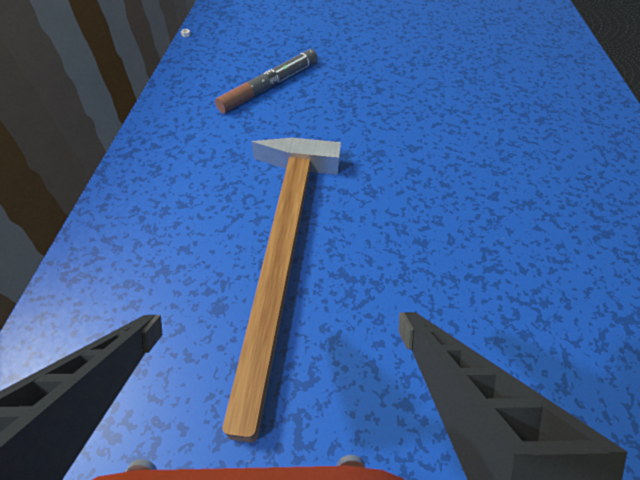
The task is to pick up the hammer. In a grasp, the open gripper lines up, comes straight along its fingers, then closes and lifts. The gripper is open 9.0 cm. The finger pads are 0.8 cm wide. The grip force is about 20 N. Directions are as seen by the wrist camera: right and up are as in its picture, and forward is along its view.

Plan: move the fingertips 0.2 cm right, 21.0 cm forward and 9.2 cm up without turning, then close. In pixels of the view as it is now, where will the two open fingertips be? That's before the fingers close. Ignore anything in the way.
(255, 173) and (356, 173)

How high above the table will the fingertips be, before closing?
0.8 cm

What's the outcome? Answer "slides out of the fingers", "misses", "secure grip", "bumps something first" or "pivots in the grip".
secure grip

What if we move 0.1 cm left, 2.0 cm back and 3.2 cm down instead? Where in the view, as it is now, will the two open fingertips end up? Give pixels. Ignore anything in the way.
(137, 434) and (408, 428)

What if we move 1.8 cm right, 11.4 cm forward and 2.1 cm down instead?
(256, 320) and (393, 319)

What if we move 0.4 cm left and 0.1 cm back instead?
(150, 325) and (388, 322)

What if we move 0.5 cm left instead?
(148, 324) and (384, 322)
